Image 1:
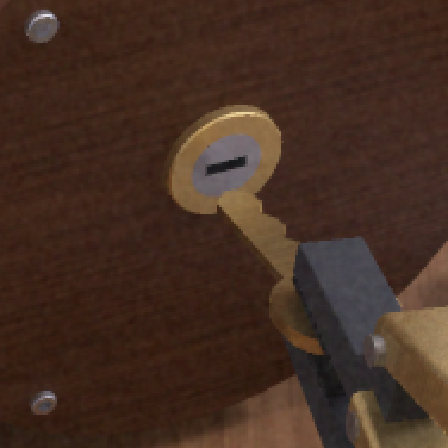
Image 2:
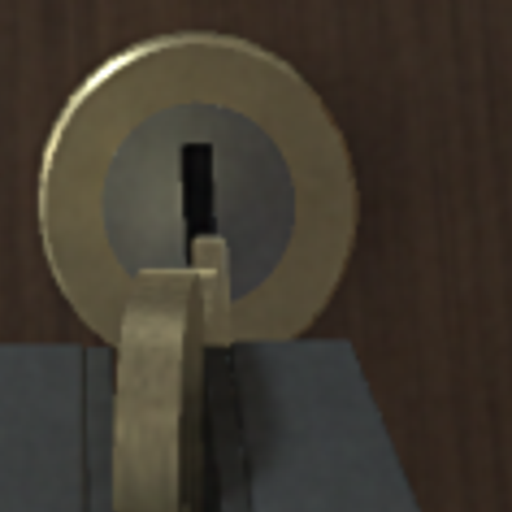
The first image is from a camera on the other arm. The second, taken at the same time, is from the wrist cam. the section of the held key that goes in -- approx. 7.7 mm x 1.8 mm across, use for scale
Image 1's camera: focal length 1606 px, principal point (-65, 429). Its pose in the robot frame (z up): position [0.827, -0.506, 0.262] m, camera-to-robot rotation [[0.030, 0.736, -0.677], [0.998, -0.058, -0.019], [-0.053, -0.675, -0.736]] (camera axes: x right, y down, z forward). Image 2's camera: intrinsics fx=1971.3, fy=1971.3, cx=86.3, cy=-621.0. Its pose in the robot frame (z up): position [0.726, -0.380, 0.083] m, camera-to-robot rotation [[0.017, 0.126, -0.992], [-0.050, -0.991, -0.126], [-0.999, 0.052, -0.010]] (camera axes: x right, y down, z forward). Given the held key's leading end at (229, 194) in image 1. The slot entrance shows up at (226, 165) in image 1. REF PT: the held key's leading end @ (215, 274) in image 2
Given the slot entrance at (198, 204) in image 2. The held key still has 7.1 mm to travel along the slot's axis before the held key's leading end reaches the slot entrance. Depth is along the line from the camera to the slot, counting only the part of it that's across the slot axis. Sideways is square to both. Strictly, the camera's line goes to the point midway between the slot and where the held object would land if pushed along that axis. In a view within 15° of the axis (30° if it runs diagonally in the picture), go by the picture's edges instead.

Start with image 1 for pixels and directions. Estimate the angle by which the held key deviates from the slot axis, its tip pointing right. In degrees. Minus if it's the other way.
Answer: -4
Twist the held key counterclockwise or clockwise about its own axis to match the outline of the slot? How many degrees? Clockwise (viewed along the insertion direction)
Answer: counterclockwise, 2°
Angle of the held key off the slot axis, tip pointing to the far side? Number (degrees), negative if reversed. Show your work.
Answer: Tip at (229, 194)
20 mm back along its center line: (281, 252)
If it were straight, that would be at (280, 264)
The difference has a component of 8.1 px to the near side
At about 3.76 px/mm, that's 8.1 / 3.76 = 2.2 mm
Its back end leans asin(2.2 / 20) = 6° that way, so its tip points to the far side
=> 6
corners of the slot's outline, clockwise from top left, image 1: (206, 166), (247, 155), (246, 165), (205, 176)
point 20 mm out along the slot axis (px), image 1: (276, 232)
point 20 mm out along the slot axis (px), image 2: (217, 284)
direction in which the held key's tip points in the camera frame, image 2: [0.12, 0.16, 0.98]
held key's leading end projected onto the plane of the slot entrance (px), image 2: (208, 246)
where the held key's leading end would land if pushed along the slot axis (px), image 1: (211, 171)
